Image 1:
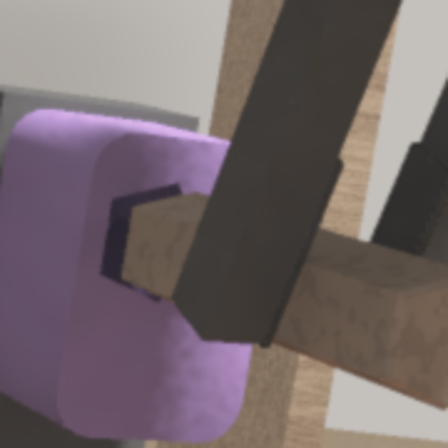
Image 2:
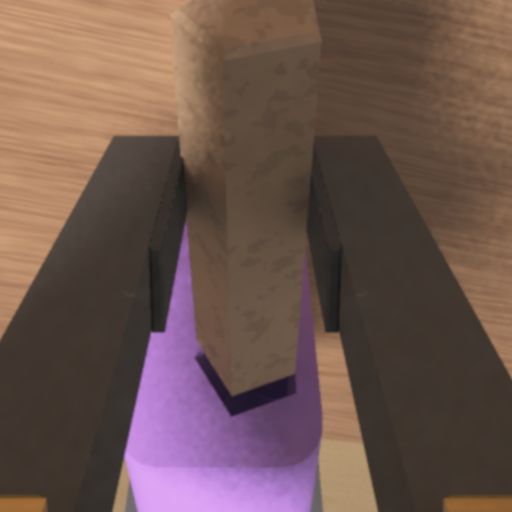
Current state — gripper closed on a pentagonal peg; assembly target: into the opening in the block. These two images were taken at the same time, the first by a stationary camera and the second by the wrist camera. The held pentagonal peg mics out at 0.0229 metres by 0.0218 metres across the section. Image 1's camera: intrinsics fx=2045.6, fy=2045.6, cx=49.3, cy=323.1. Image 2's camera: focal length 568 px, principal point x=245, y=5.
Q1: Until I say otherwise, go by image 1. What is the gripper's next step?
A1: It's lined up and straight, so slide it straight in.
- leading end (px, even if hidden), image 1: x=167, y=246
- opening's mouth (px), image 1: x=151, y=241
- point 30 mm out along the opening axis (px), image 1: x=229, y=268
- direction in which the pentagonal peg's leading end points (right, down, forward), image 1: [-0.45, -0.21, 0.87]
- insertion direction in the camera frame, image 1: [-0.44, -0.21, 0.87]
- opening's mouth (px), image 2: x=249, y=357
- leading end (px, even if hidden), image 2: x=249, y=342
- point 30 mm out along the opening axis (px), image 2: x=250, y=277
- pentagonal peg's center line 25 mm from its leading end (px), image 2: x=249, y=274
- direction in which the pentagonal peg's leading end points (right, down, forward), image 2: [0.00, 0.86, 0.51]
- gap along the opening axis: 6.5 mm
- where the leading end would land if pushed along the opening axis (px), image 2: x=249, y=358
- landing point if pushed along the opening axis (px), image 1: x=151, y=240
